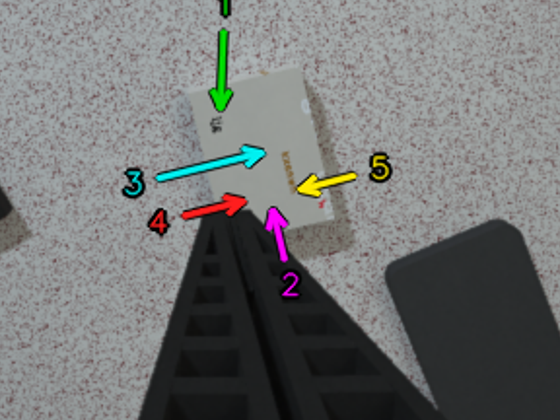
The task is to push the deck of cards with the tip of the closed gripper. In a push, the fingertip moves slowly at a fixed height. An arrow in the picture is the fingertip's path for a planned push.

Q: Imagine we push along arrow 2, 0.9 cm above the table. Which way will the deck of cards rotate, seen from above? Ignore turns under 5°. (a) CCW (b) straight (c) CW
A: b
